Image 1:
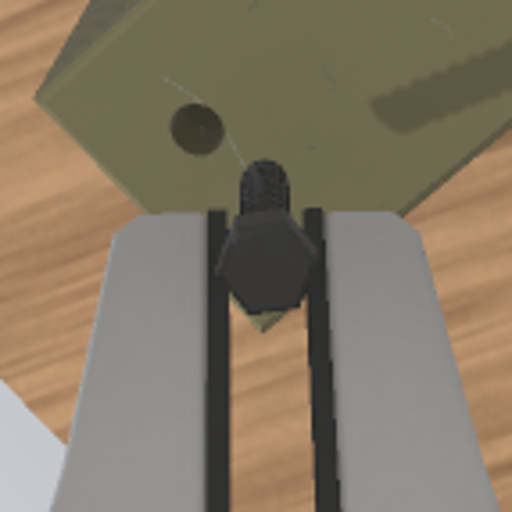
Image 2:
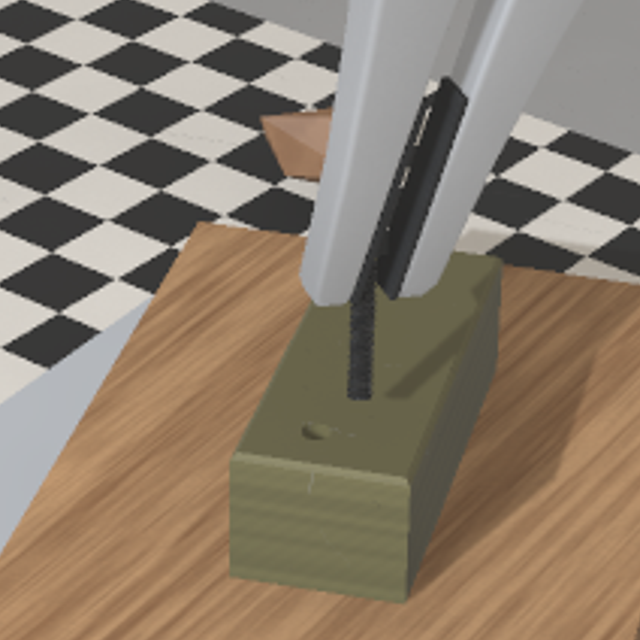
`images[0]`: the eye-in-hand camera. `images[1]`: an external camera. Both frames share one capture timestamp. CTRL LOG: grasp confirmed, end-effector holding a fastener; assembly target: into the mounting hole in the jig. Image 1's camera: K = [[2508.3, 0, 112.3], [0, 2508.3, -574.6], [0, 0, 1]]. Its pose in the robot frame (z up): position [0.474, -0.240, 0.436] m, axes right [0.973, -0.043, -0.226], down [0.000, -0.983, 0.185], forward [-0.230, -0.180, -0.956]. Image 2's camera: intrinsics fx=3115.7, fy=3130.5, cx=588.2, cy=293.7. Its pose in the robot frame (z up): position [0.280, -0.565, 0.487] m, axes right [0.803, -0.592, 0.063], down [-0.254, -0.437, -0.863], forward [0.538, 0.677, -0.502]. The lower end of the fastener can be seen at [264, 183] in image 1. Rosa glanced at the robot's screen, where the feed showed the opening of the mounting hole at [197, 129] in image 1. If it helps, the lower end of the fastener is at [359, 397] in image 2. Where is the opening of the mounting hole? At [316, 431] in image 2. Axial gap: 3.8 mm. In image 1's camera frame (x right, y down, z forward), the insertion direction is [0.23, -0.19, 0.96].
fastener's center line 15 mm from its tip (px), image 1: [266, 246]
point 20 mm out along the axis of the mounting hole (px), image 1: [126, 294]
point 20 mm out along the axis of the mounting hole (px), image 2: [319, 280]
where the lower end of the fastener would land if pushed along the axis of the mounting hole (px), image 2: [358, 425]
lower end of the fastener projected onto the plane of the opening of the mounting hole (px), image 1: [274, 154]
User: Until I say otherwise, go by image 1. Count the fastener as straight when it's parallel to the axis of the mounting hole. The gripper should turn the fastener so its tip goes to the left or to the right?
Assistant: So the tip goes to the right.
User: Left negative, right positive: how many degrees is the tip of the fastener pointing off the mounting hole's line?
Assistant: -4°
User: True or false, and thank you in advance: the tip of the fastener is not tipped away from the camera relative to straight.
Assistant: False
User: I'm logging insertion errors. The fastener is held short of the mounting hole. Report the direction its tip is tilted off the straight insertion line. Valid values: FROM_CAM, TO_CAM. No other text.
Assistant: FROM_CAM
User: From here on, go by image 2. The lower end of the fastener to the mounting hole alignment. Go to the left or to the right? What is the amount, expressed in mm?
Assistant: left, 4.8 mm
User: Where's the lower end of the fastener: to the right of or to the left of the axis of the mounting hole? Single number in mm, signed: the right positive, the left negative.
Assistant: 4.8
